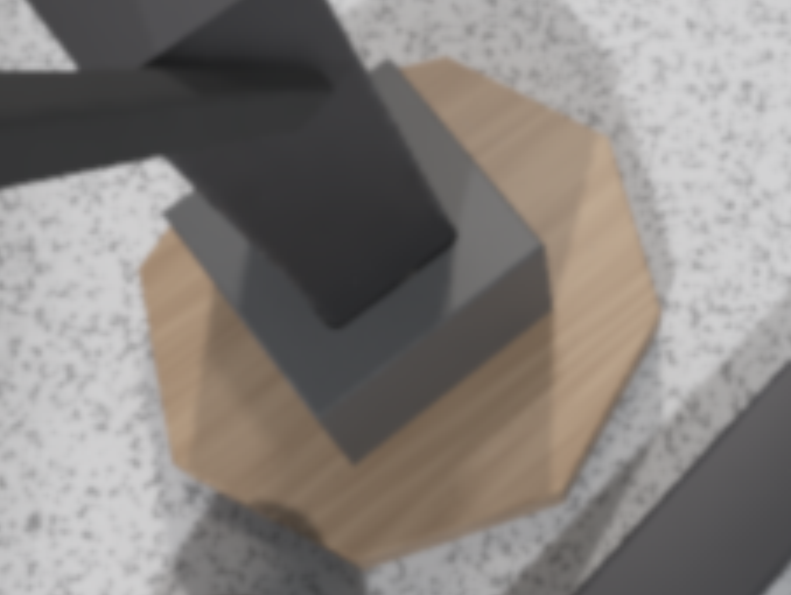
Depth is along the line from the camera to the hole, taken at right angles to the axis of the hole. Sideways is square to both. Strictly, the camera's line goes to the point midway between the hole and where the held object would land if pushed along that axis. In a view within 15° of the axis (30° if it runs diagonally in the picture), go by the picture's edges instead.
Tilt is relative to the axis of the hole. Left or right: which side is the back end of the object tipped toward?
Left
